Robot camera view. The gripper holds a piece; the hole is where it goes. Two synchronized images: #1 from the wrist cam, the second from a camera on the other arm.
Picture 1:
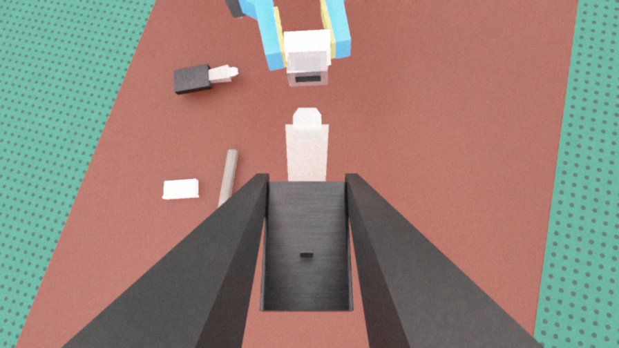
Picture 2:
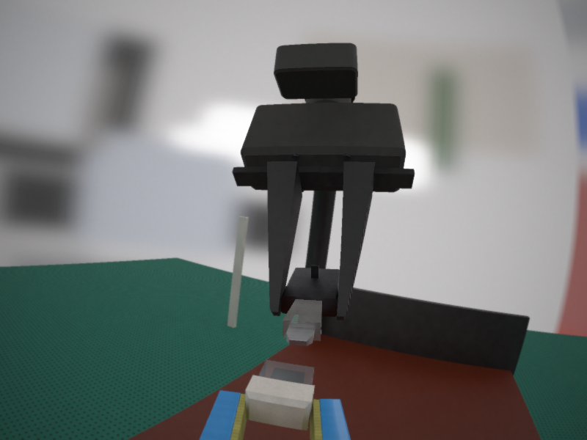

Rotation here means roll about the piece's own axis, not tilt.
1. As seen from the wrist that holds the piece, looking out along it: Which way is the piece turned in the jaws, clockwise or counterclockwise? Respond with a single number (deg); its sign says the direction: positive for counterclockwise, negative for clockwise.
0
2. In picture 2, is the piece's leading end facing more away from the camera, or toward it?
toward
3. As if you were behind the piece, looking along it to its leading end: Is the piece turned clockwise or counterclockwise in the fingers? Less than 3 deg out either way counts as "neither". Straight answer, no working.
neither
